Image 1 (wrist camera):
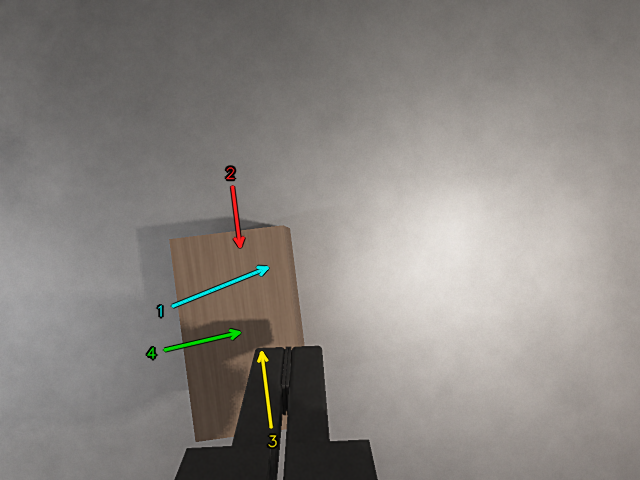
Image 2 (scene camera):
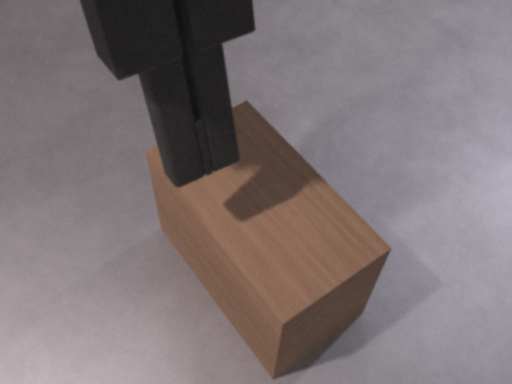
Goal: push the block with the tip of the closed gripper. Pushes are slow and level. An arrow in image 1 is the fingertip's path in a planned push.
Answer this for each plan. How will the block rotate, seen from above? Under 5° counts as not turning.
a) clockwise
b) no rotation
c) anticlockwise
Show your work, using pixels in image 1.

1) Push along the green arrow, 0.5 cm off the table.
Center of mass: (250, 318)
Path: (165, 349) to (238, 332)
Looking along the push, its line passes 1.5 cm right of the center of mass.
Pushing on the right turns it counterclockwise.
Answer: c
